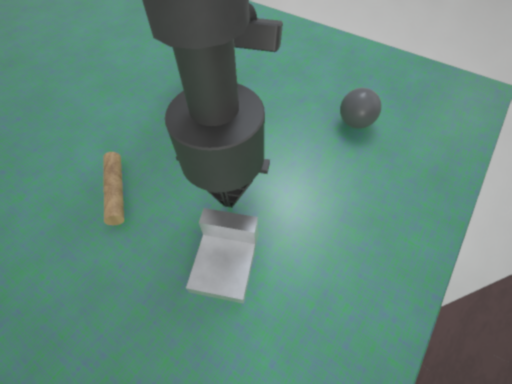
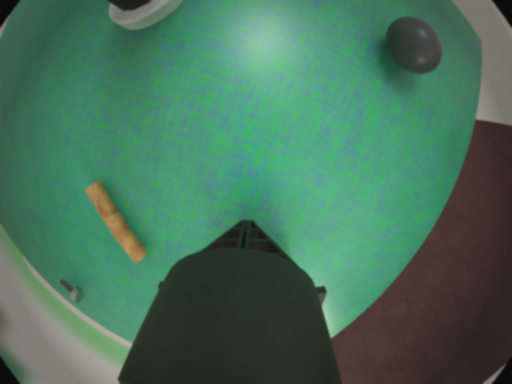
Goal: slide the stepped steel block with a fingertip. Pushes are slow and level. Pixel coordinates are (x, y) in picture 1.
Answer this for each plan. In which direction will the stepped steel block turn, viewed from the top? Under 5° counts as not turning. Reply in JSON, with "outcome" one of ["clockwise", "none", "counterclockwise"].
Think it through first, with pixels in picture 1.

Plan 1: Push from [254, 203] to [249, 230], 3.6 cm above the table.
Center of mass: [226, 249]
Looking along the push, its line passes 2.3 cm left of the center of mass.
Pushing on the left turns it clockwise.
Answer: {"outcome": "clockwise"}
